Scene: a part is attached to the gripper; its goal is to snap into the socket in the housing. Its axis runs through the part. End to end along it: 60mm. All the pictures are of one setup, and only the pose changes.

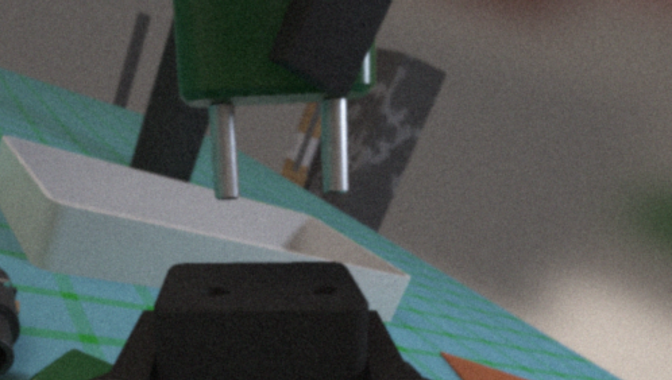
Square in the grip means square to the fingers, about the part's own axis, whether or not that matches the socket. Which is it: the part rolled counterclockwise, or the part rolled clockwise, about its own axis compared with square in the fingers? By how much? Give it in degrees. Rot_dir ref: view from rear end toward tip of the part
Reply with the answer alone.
Clockwise, 24°
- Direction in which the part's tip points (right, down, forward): [0.05, 0.97, 0.23]

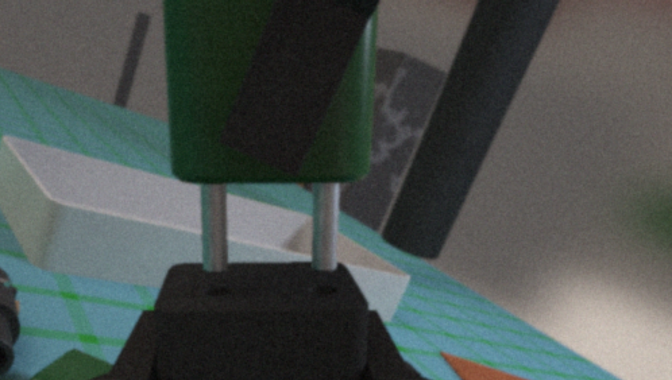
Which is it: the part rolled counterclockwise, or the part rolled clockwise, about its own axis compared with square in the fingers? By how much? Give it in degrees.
0°
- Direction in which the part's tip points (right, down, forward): [0.00, 0.94, 0.34]

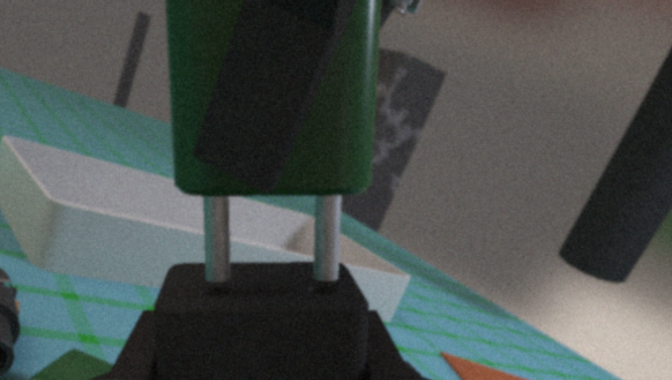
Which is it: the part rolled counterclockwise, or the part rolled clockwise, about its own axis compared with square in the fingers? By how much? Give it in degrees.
Counterclockwise, 18°
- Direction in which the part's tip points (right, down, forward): [0.00, 0.94, 0.34]

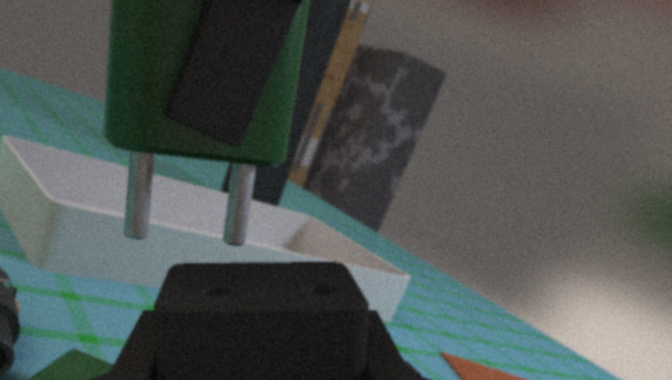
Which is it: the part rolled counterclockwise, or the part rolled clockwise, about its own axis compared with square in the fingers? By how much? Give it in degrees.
0°
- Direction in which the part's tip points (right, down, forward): [-0.15, 0.93, 0.34]

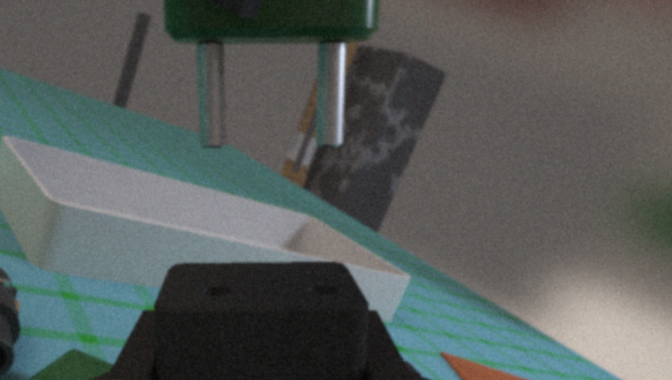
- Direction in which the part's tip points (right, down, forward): [0.01, 0.94, 0.35]

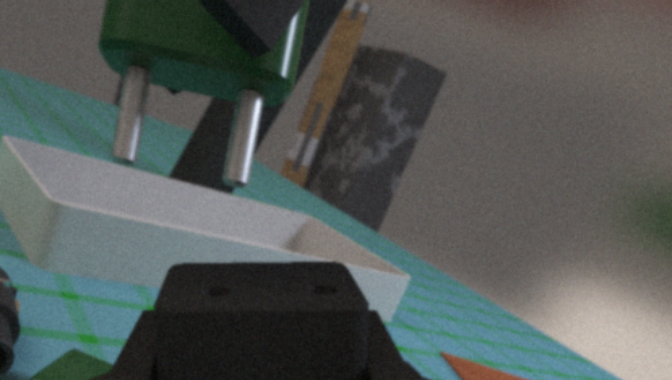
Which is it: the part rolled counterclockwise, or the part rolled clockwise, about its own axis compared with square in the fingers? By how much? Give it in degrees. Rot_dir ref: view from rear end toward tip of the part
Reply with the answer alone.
Clockwise, 28°
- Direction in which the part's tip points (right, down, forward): [-0.18, 0.98, 0.02]

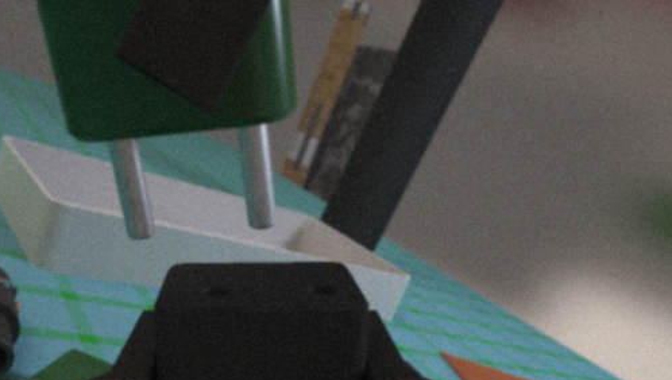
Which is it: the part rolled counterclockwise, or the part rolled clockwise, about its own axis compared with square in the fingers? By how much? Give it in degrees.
Clockwise, 14°
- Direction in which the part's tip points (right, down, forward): [0.11, 0.89, 0.45]

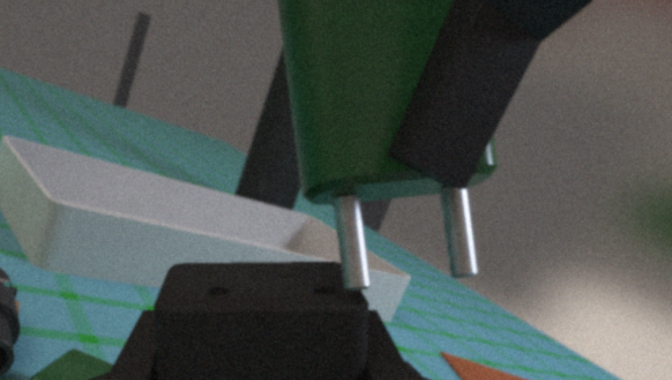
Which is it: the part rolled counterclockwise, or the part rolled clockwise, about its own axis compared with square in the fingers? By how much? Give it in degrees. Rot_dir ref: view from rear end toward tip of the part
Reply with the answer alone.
Clockwise, 12°
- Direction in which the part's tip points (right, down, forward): [0.13, 0.99, -0.01]
